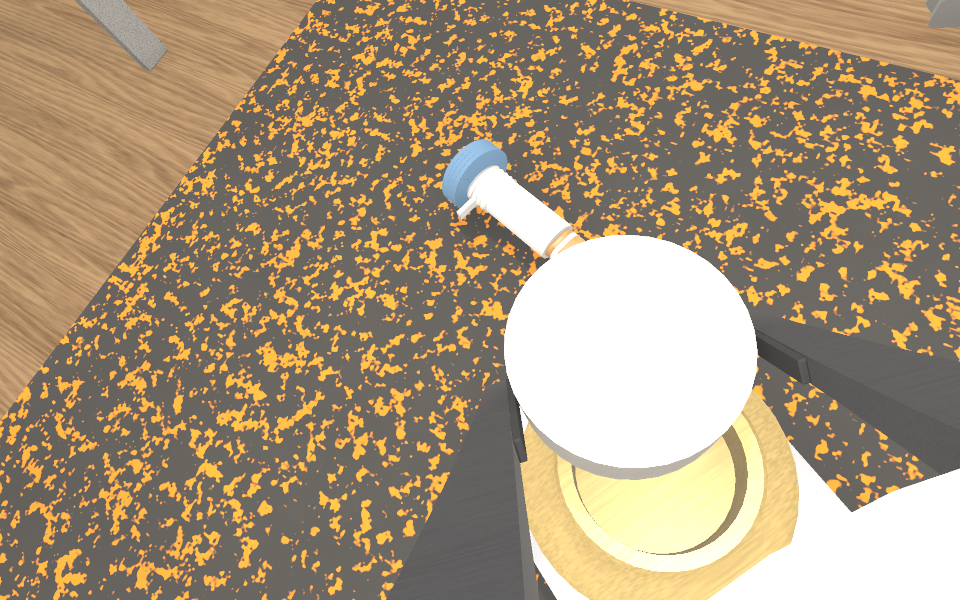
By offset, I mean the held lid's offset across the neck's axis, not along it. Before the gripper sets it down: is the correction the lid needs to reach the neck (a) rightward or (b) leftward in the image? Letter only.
a

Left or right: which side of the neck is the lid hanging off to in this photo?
left

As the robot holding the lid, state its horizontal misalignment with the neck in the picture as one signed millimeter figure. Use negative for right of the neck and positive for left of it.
+6 mm

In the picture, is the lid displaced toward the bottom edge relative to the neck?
No

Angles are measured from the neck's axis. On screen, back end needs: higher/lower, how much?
Lower, 2°

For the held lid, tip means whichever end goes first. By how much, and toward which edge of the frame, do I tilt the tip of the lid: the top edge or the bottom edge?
2° toward the top edge
